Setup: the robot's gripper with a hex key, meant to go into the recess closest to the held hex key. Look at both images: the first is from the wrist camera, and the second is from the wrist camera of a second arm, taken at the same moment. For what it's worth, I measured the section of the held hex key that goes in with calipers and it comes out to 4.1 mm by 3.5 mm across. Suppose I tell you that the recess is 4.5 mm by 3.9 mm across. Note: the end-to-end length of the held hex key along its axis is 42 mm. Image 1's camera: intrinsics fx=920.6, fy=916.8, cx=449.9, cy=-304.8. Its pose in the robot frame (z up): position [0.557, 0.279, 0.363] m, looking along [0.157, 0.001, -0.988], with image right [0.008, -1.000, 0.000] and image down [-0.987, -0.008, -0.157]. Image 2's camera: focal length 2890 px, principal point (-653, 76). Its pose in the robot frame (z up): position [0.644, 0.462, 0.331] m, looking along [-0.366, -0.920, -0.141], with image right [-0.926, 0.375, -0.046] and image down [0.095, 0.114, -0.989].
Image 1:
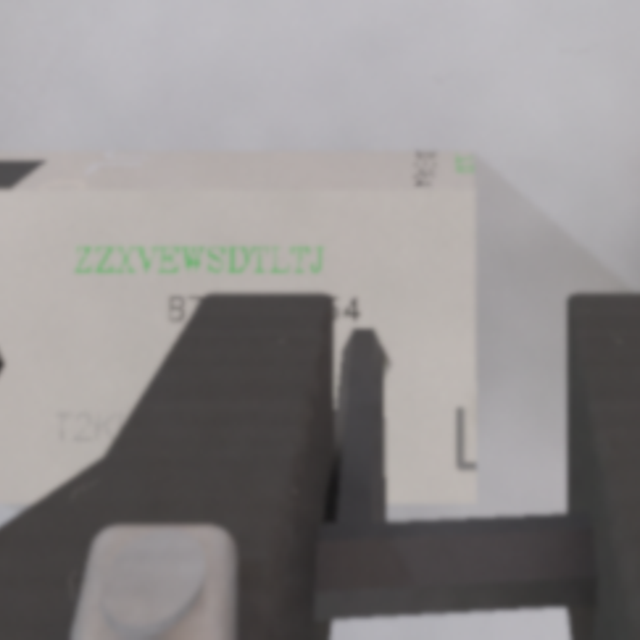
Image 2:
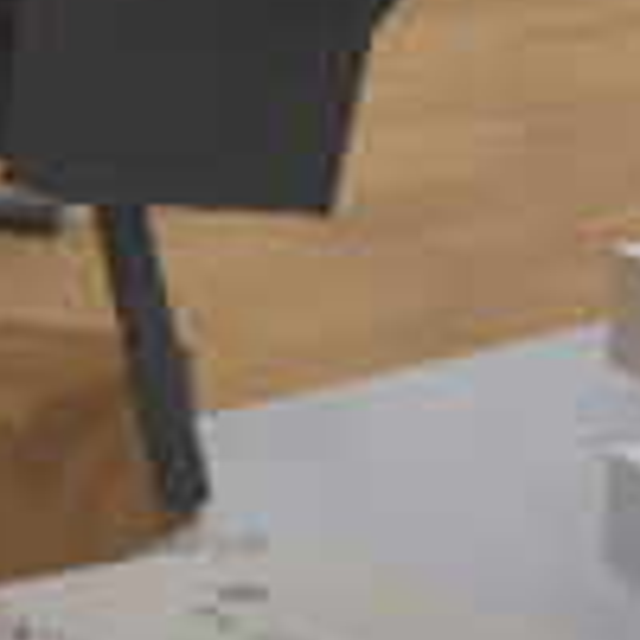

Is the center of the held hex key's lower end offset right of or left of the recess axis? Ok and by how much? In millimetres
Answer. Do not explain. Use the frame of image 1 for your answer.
left, 1 mm
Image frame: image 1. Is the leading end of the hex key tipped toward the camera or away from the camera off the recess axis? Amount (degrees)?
away, 12 deg
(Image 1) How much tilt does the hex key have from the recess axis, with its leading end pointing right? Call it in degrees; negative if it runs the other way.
-2
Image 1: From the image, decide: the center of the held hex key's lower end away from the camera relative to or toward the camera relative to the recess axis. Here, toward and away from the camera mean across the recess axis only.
toward
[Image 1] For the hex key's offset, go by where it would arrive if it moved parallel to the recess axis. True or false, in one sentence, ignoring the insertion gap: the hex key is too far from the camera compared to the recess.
False, it is not too far from the camera.
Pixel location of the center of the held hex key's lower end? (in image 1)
(362, 347)
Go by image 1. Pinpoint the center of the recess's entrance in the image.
(371, 364)
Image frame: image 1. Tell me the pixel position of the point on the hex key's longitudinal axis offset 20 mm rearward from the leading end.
(359, 430)
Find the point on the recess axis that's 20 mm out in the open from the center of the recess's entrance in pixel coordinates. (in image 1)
(350, 498)
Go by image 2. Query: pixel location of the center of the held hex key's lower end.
(186, 505)
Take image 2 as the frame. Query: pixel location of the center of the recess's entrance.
(244, 594)
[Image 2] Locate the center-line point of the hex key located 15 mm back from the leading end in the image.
(144, 319)
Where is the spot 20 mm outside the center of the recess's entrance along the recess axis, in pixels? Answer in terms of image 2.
(243, 342)
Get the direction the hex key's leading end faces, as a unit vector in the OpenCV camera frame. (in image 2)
[0.25, 0.96, 0.14]
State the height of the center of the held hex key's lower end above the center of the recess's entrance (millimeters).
8 mm
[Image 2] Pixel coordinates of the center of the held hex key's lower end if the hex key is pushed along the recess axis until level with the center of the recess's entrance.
(187, 606)
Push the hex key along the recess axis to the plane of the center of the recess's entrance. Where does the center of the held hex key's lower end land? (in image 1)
(369, 306)
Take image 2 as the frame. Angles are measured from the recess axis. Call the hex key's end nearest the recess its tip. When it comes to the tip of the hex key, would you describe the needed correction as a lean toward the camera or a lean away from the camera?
Toward
